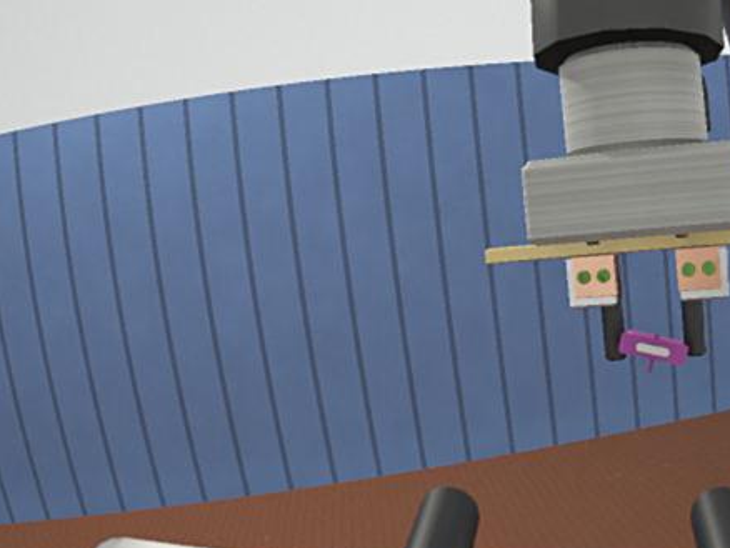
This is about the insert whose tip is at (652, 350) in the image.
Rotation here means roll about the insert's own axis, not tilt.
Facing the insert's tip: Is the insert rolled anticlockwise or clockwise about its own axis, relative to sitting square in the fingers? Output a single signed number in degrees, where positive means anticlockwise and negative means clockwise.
-16

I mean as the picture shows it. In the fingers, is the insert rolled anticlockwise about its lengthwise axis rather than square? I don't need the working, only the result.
no

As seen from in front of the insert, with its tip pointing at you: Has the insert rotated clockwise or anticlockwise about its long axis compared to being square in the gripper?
clockwise
